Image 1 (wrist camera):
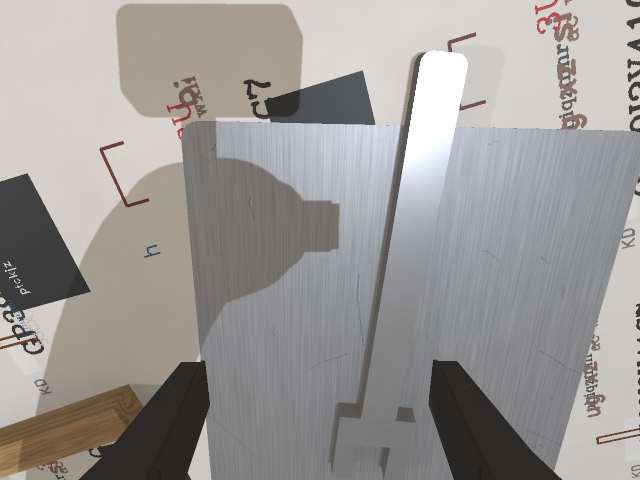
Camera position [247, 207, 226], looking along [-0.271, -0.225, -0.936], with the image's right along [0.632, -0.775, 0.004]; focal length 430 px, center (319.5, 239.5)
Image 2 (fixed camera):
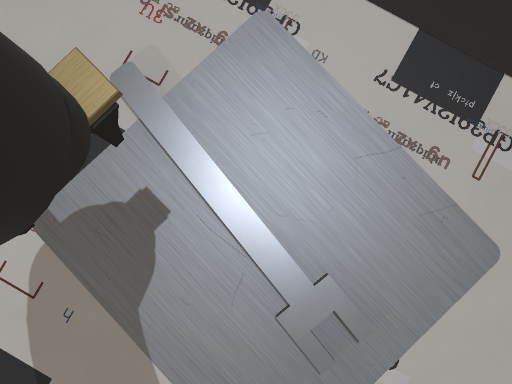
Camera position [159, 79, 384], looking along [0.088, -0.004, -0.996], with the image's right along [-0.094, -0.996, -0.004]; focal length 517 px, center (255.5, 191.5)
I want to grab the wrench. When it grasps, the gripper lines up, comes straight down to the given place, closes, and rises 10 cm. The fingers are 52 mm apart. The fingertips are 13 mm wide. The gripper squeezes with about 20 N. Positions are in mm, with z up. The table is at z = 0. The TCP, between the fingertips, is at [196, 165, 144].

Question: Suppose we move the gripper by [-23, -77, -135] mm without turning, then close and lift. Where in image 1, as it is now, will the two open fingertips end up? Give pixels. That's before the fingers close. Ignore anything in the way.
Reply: [352, 321] and [441, 321]

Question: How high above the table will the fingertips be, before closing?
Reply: 8 mm

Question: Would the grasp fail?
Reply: No

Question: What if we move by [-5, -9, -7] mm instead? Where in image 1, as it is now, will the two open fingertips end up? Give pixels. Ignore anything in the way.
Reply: [232, 394] and [434, 393]

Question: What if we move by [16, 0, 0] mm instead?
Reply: [248, 336] and [480, 336]

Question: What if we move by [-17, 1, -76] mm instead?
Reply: [227, 284] and [354, 284]

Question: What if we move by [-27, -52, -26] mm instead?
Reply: [312, 461] and [467, 460]

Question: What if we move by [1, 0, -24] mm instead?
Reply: [231, 322] and [412, 322]
